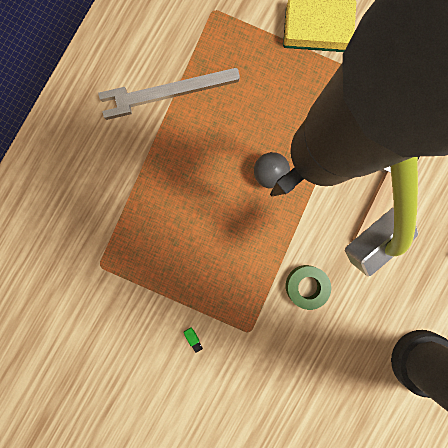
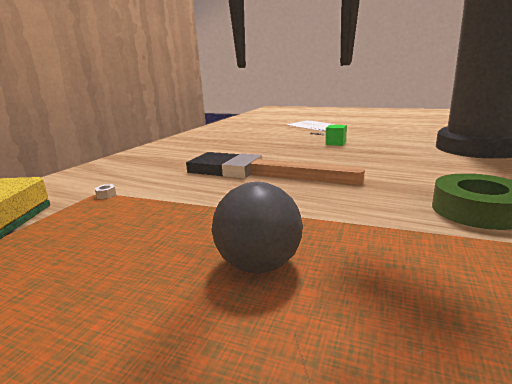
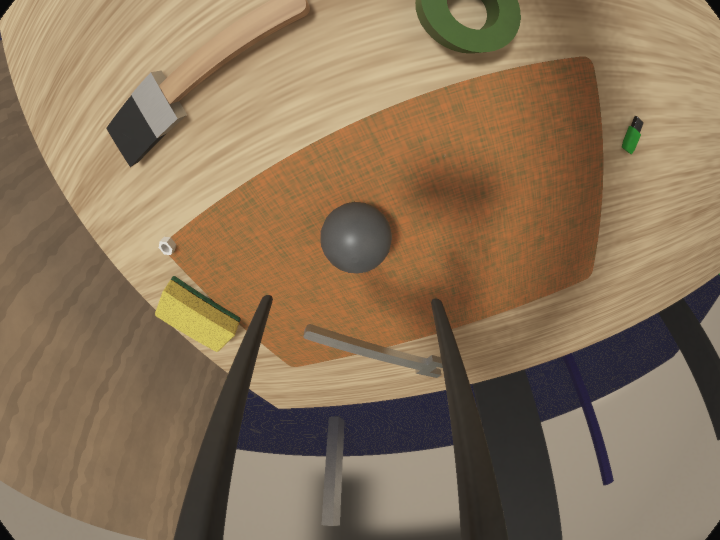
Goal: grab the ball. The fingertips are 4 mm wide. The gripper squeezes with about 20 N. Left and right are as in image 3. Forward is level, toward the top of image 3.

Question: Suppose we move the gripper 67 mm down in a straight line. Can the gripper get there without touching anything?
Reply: Yes.
